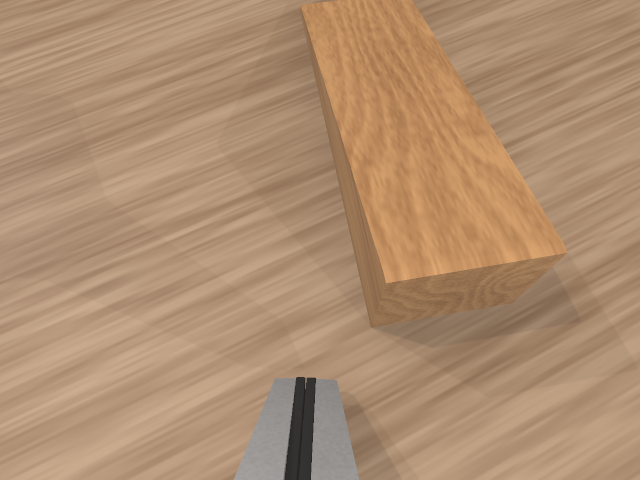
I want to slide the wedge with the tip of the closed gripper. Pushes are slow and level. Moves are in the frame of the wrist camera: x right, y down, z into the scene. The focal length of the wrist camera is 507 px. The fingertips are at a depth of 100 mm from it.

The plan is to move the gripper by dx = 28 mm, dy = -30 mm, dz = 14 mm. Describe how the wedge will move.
It slides, and turns counterclockwise by about 15° (seen from above).
